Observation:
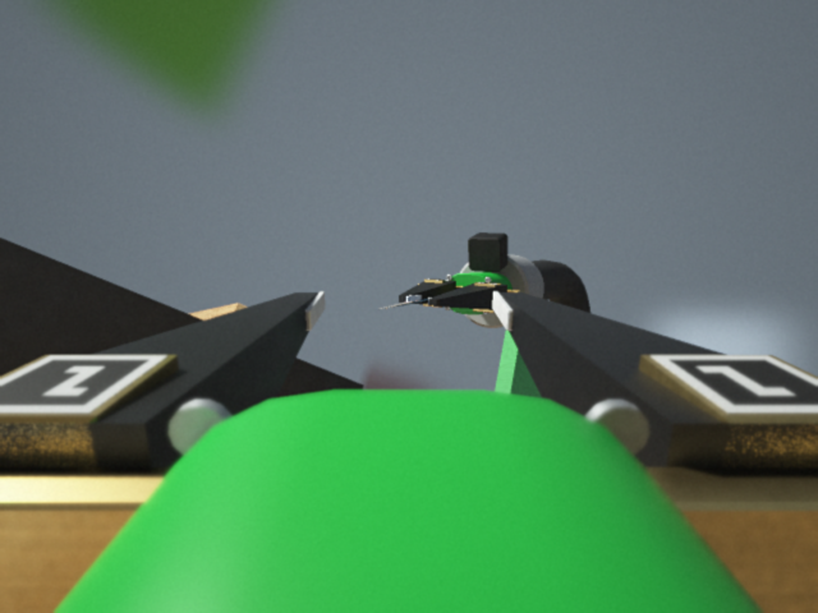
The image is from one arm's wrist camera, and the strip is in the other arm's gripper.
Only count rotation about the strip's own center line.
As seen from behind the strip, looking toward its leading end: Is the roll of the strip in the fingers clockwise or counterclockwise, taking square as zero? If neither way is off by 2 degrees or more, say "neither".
Clockwise
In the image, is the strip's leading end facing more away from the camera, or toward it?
Toward
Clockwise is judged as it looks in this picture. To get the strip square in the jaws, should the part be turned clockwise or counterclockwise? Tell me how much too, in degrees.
Clockwise, 17 degrees
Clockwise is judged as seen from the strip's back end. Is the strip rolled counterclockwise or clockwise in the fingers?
Clockwise
